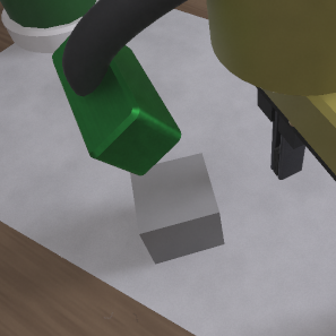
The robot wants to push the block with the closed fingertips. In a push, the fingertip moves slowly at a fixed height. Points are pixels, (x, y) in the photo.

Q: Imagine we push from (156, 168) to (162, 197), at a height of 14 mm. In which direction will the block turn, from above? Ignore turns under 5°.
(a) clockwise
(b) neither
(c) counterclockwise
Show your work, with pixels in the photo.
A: In the photo, it goes mostly down.
The center of mass is at (178, 208). Projected to the push's height, it's at (180, 213).
The push's line passes left of the center of mass.
Pushing down, left of the center of mass, turns it counterclockwise.
Answer: c
